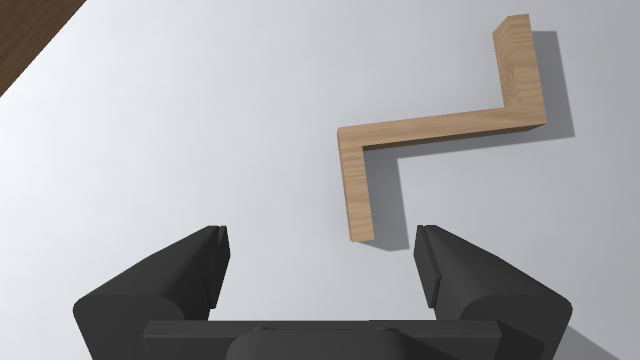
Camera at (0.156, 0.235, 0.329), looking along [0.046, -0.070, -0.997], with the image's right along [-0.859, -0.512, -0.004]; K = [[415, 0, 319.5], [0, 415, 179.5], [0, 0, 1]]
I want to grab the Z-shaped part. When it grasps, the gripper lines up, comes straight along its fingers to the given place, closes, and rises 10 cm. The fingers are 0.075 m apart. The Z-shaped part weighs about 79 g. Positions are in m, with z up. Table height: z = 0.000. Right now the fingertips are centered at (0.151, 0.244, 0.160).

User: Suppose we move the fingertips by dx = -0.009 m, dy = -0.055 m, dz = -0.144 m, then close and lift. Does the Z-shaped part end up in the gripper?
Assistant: Yes.

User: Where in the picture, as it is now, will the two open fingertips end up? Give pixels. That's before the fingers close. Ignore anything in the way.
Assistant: (319, 171) and (417, 171)

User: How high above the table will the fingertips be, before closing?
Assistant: 0.016 m

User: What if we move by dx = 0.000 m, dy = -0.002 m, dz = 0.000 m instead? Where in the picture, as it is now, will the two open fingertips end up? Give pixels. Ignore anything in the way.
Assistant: (231, 235) and (417, 235)

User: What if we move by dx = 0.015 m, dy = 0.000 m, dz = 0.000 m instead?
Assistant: (197, 221) and (383, 220)

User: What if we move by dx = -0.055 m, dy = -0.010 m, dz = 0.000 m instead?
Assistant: (358, 289) and (546, 288)

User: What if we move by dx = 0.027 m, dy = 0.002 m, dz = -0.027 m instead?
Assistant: (191, 210) and (351, 210)

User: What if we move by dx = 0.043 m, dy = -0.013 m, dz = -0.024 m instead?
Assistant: (177, 164) and (337, 164)

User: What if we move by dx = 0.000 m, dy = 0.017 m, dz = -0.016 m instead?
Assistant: (217, 270) and (387, 270)

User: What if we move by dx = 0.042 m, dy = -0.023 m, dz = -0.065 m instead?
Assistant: (213, 160) and (345, 160)

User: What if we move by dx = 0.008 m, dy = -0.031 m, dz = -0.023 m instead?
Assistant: (261, 170) and (422, 170)
